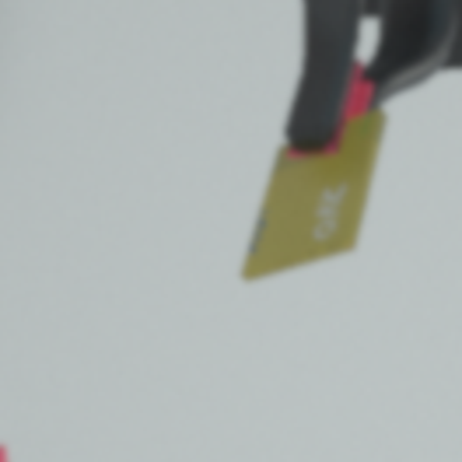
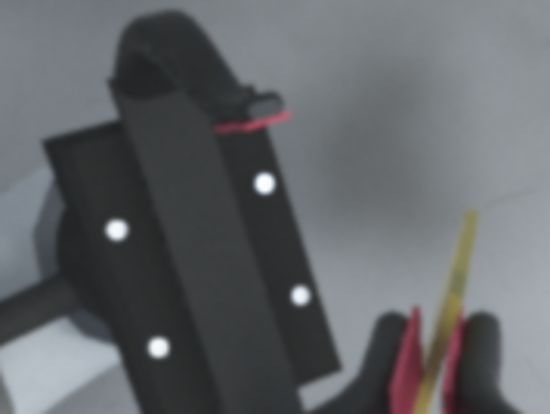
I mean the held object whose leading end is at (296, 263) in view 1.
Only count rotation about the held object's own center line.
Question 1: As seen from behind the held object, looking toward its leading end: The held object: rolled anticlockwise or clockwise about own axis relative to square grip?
Clockwise
